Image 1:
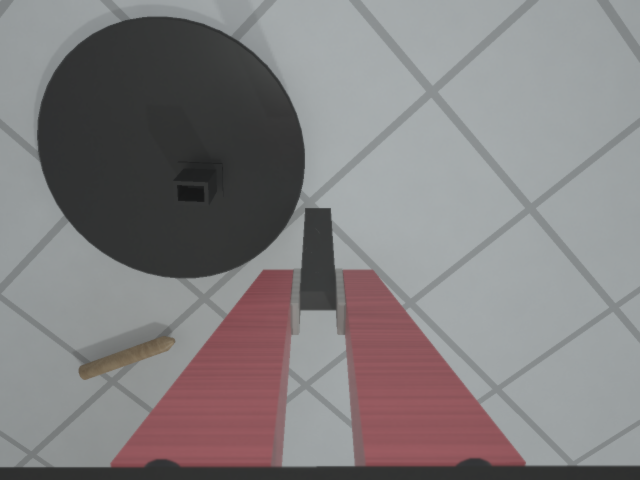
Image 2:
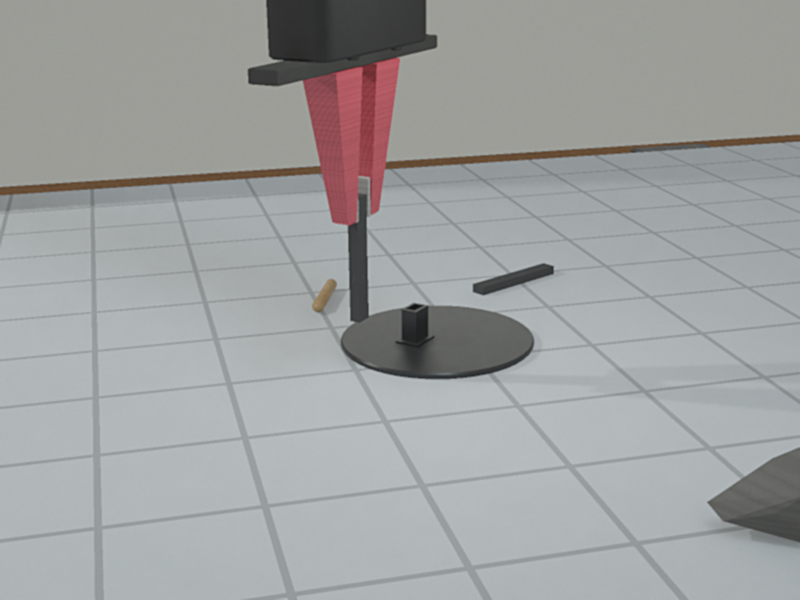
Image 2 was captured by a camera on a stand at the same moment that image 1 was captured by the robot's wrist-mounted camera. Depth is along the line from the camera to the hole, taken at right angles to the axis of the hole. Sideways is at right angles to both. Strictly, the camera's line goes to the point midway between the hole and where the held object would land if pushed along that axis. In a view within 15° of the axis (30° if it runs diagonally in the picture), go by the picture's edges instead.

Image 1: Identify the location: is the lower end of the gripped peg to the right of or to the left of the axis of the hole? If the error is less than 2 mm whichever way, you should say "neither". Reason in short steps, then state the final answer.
Tip at [318, 215], hole at [190, 193]
Gap along the axis ≈ 6.1 mm
Pushed straight in, it lands at [318, 209]
Its miss has a component of 125.4 px to the right
Scale that way ≈ 3.18 px/mm
Offset = 125.4 / 3.18 = 39.4 mm
So: Right
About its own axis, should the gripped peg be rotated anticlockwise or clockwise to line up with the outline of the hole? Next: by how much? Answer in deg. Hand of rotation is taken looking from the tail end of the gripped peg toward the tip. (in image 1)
Clockwise, 3 deg
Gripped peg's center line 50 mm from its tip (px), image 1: [318, 291]
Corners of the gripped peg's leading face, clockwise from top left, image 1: [305, 208], [330, 208], [330, 222], [305, 222]
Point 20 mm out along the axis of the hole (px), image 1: [175, 215]
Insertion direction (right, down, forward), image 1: [0.00, -0.38, 0.92]
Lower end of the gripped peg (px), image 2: [359, 319]
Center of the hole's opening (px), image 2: [414, 307]
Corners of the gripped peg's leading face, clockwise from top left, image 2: [350, 321], [359, 315], [369, 317], [359, 322]
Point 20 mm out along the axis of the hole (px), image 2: [414, 265]
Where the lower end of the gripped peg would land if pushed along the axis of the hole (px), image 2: [359, 332]
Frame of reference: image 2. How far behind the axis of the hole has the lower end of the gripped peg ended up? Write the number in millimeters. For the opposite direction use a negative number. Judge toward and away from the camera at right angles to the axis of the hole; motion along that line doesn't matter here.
-32.1
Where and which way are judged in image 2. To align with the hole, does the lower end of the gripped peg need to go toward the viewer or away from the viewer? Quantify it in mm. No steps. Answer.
Away, 32.1 mm
